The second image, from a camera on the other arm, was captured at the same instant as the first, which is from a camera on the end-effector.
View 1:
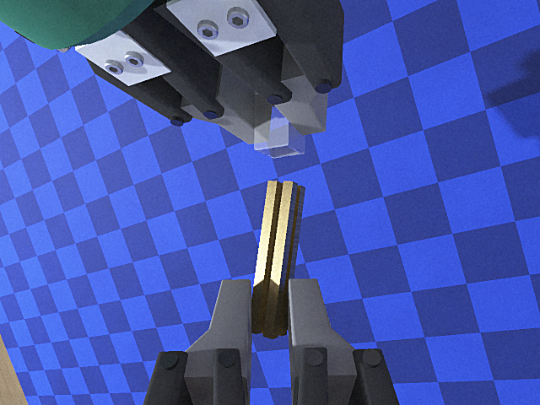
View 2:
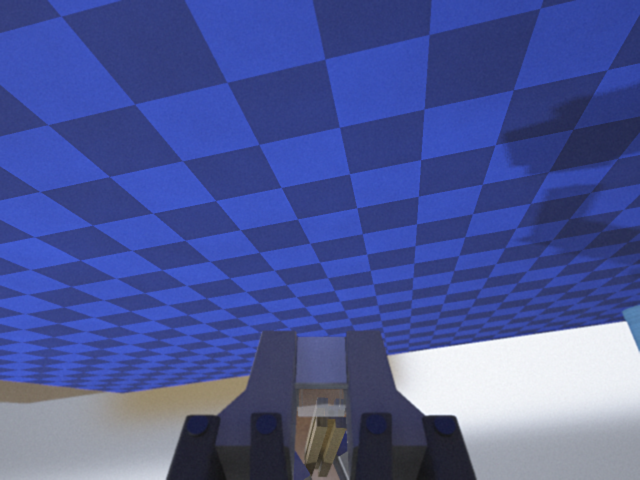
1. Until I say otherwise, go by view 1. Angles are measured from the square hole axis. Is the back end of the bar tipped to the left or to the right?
left
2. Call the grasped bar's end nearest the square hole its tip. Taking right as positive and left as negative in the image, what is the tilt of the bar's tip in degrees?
8°
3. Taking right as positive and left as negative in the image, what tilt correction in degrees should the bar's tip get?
-8°
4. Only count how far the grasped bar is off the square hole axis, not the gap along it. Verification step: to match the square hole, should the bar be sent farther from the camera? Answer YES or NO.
YES
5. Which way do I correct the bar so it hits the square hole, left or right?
left
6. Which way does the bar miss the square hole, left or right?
right
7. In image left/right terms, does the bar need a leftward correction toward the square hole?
Yes
